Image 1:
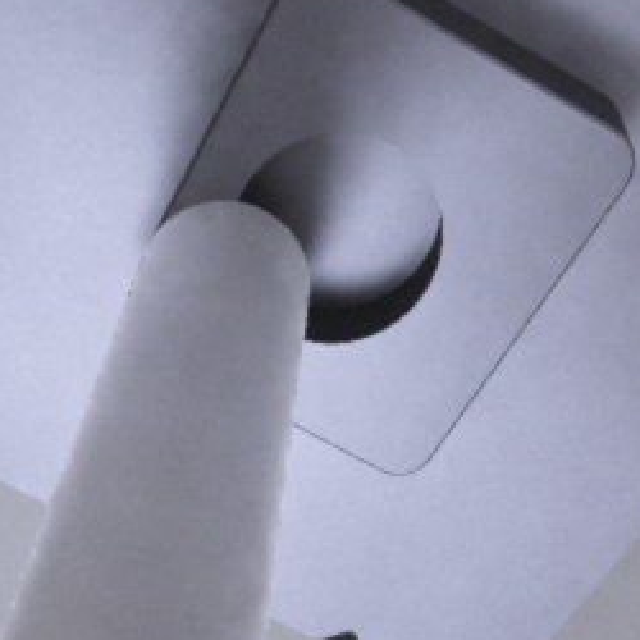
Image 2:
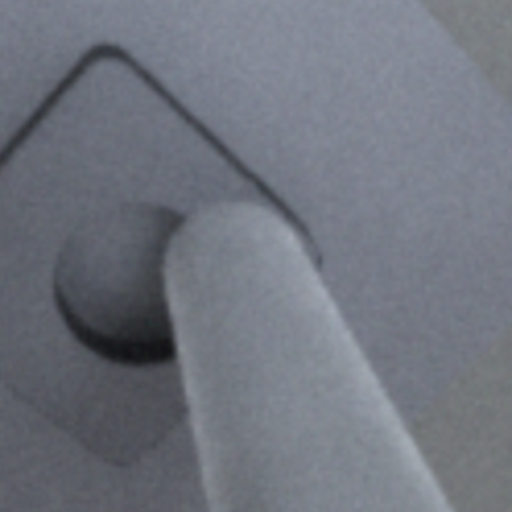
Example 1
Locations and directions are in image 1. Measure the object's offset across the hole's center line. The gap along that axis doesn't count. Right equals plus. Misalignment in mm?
-12.7 mm

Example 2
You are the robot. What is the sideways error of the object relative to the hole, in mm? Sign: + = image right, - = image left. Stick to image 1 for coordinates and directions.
-12.7 mm

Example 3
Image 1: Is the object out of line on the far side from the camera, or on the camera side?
On the far side from the camera, 7.7 mm.
